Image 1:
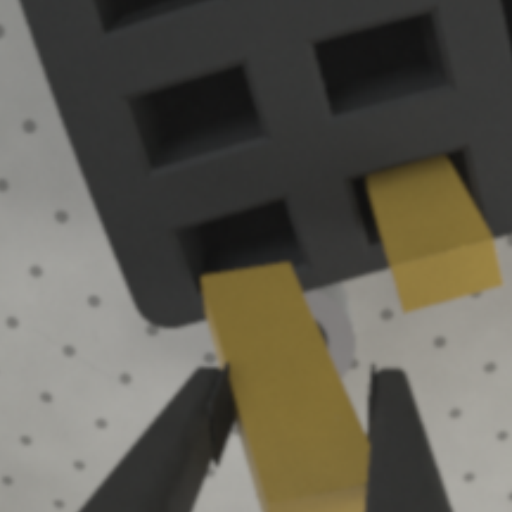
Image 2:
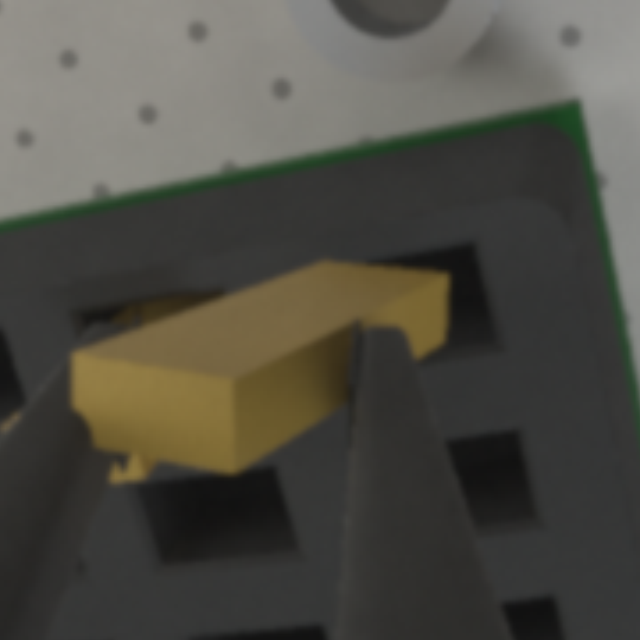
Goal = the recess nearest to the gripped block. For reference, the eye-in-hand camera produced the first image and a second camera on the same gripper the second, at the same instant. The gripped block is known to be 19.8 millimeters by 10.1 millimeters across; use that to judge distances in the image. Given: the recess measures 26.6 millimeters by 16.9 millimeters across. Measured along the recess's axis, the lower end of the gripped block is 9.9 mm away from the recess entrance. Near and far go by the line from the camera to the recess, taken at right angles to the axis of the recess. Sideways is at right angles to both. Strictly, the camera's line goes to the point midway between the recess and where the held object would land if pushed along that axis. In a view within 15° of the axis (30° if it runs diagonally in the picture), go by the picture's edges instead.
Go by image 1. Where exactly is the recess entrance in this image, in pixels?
x=240, y=250

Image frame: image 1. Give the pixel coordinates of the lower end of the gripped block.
x=247, y=288

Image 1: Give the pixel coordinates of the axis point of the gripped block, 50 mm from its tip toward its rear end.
x=301, y=440

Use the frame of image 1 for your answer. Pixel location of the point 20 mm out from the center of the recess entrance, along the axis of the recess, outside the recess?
x=236, y=289

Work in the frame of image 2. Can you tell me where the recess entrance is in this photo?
x=403, y=309

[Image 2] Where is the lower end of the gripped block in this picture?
x=384, y=300

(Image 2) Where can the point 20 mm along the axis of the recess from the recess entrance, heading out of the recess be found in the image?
x=382, y=356

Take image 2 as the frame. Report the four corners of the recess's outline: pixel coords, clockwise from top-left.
x=311, y=274, x=473, y=244, x=496, y=344, x=337, y=372

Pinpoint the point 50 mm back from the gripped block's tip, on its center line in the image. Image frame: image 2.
x=229, y=375

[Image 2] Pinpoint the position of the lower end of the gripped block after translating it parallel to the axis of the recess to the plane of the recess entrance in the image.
x=394, y=280

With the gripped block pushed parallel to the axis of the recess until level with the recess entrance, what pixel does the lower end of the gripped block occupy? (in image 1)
x=248, y=269

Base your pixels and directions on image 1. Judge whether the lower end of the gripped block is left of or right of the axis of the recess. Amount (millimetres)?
Right, 2.2 mm

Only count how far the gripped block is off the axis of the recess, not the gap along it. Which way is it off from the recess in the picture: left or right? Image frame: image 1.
Right

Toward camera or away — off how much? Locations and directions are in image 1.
4.6 mm away from the camera.

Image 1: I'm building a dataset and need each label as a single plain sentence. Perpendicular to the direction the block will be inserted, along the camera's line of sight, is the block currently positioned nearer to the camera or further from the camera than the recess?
It is positioned further from the camera.

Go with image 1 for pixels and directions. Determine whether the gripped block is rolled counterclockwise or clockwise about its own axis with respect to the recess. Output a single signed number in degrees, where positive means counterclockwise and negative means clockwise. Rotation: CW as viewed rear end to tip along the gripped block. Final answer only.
-13.8

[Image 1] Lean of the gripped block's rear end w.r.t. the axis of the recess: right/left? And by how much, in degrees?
Right, 12.7°

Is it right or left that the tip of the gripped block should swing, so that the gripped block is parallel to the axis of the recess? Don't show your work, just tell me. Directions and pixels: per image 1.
Right

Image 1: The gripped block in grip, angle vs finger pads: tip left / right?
Left

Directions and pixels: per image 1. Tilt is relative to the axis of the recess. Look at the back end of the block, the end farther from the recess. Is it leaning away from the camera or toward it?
Away

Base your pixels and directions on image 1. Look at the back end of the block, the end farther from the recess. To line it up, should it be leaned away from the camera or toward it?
Toward it
